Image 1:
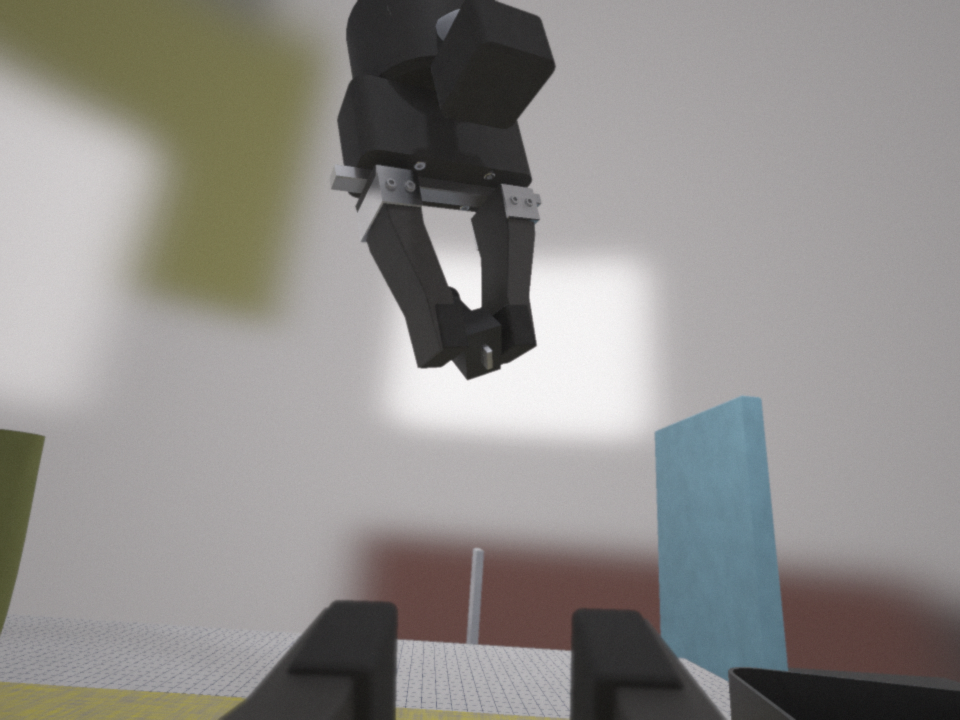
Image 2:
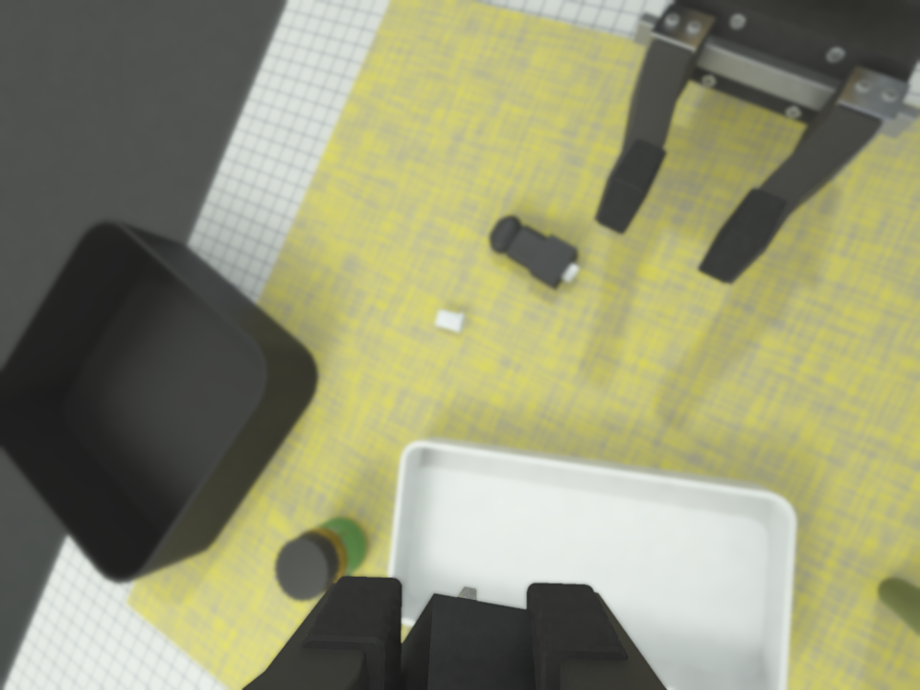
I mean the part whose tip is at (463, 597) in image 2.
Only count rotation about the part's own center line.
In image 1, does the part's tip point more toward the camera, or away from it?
Toward
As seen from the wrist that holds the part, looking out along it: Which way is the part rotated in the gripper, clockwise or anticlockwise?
Clockwise
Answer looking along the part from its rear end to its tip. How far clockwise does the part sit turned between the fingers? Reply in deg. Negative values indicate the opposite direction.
+17
